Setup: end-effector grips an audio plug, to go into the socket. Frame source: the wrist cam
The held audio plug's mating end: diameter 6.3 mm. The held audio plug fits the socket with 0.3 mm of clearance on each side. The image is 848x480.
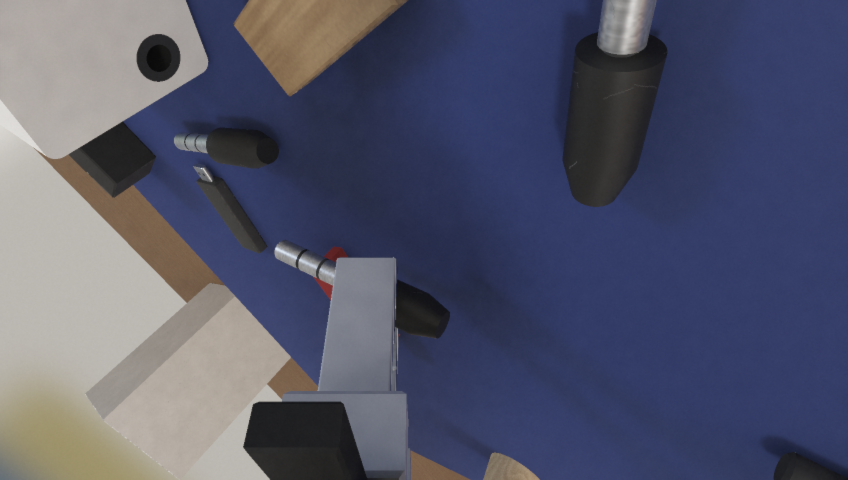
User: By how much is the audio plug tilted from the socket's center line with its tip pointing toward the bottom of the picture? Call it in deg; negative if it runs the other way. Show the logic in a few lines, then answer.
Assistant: Tip at (280, 248)
50 mm back along its center line: (423, 315)
If it were straight, that would be at (416, 333)
The difference has a component of 19.5 px toward the top of the picture
At about 3.8 px/mm, that's 19.5 / 3.8 = 5.1 mm
Its tail end leans asin(5.1 / 50) = 6° that way, so its tip points toward the bottom of the picture
Answer: 6
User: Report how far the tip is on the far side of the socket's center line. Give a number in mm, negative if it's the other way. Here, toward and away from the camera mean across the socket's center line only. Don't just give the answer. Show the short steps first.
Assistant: Tip at (280, 248), socket at (159, 58)
Gap along the axis ≈ 37.4 mm
Pushed straight in, it lands at (196, 196)
Its miss has a component of 103.0 px to the far side
Scale that way ≈ 2.87 px/mm
Offset = 103.0 / 2.87 = 35.9 mm
Answer: 35.9
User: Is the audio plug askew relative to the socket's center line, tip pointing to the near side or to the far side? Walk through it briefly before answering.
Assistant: If it were straight, the audio plug would be seen about 56° from end-on
It's seen about 54° from end-on
Its tail end leans 56 - 54 = 2° to the near side, so its tip points to the far side
Answer: far side
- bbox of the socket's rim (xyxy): [146, 44, 171, 71]
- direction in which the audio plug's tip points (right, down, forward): [-0.86, -0.35, 0.37]
